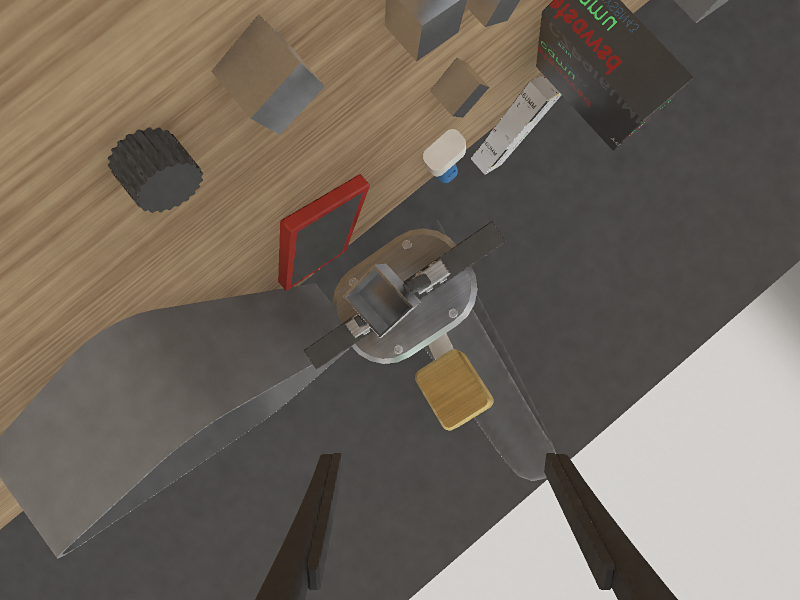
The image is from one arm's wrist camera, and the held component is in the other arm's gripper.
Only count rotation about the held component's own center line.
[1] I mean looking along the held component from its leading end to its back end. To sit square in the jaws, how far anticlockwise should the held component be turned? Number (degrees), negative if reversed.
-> -9
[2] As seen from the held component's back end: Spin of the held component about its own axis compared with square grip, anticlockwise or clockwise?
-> clockwise
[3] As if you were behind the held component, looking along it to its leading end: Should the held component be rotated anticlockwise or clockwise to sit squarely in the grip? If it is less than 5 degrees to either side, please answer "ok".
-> anticlockwise
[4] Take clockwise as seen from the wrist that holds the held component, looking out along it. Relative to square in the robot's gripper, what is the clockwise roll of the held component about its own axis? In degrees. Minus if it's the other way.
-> 9
